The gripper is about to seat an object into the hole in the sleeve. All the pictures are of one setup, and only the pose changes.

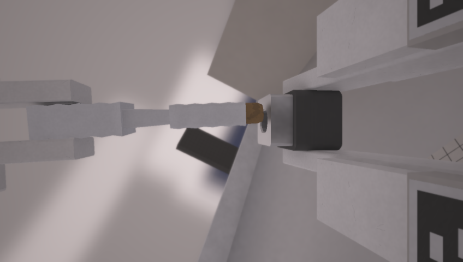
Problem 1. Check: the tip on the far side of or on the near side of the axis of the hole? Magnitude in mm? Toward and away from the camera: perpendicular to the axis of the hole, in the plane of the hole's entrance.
near side, 1.4 mm
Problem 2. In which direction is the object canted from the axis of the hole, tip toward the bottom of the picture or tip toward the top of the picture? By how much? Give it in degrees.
up, 3°
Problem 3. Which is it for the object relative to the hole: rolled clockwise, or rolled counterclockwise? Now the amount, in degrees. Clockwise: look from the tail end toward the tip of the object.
clockwise, 4°
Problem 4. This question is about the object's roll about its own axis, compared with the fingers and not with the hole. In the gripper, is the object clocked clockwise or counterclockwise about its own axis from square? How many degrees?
clockwise, 4°
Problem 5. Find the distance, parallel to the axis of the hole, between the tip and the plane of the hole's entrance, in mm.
1.5 mm

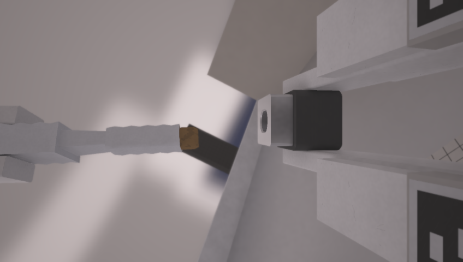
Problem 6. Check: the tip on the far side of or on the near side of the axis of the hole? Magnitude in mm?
far side, 5.5 mm
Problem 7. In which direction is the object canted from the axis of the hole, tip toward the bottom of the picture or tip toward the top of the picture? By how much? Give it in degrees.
up, 2°
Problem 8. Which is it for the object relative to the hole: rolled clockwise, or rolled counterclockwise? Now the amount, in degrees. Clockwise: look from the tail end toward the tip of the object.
counterclockwise, 18°
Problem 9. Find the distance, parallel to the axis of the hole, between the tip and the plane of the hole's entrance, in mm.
23.6 mm

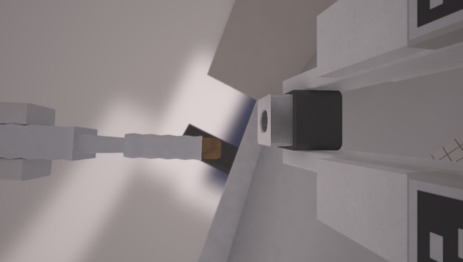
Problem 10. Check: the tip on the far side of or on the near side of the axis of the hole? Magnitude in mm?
near side, 0.5 mm
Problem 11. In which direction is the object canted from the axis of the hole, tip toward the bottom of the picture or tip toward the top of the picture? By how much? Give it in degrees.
down, 3°
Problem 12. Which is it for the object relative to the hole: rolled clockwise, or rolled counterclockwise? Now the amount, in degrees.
counterclockwise, 3°
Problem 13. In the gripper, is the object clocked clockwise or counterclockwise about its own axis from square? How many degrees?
0°
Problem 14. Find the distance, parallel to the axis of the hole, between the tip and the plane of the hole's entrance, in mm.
15.8 mm

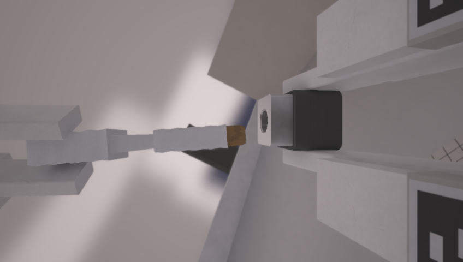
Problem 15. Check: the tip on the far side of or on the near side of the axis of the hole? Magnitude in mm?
near side, 0.1 mm
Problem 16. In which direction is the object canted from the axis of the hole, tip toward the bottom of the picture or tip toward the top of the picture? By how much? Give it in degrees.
up, 4°
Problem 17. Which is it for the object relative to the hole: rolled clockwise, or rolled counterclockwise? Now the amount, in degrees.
counterclockwise, 2°
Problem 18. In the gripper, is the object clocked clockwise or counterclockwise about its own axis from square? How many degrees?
counterclockwise, 29°
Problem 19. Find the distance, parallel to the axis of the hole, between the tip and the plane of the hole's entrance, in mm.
6.9 mm

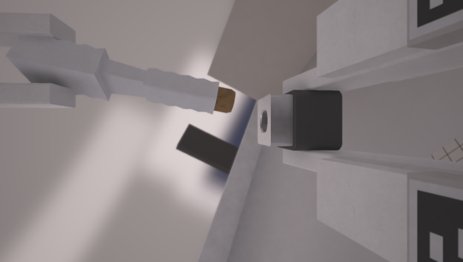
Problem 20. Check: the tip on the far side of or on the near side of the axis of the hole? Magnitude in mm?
far side, 3.1 mm
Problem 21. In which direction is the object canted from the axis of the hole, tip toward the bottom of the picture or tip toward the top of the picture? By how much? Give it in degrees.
down, 11°
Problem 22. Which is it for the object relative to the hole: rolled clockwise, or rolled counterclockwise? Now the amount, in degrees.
counterclockwise, 23°
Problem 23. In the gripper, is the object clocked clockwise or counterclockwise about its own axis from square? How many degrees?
counterclockwise, 23°
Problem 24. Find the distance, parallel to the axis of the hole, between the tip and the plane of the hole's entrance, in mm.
10.8 mm

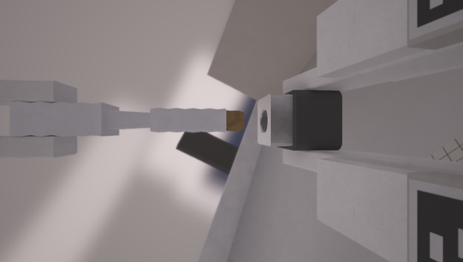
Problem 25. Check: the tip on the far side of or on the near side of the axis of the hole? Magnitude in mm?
0.0 mm
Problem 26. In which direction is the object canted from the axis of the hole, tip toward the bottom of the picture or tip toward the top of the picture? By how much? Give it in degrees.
0°
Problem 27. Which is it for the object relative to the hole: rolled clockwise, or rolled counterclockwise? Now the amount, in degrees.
0°
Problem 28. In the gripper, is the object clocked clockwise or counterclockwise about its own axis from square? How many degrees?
0°
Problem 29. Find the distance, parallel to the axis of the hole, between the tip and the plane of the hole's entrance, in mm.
7.7 mm

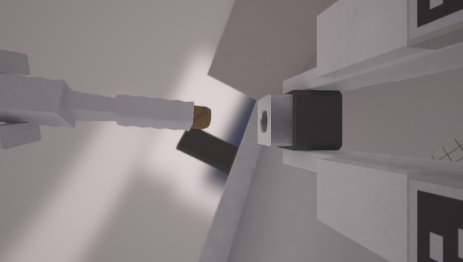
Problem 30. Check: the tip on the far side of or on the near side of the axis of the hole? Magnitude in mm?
far side, 3.1 mm
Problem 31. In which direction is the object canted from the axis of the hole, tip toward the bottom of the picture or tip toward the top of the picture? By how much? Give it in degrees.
down, 5°
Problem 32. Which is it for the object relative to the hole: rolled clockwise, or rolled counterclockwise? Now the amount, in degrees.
counterclockwise, 14°
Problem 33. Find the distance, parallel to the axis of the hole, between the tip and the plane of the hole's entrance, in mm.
19.7 mm

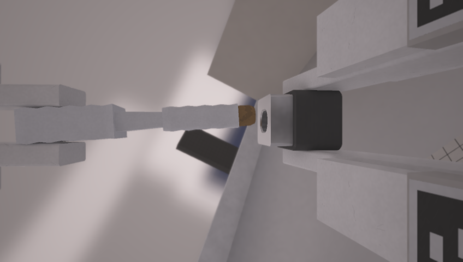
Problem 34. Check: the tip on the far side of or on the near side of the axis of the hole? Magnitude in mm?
far side, 0.2 mm
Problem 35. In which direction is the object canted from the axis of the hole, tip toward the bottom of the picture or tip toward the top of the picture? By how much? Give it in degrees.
up, 3°
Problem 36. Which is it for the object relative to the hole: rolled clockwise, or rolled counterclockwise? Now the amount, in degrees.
0°
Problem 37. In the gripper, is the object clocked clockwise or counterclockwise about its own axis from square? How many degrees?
0°
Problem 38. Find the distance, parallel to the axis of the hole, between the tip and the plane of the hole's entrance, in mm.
4.0 mm
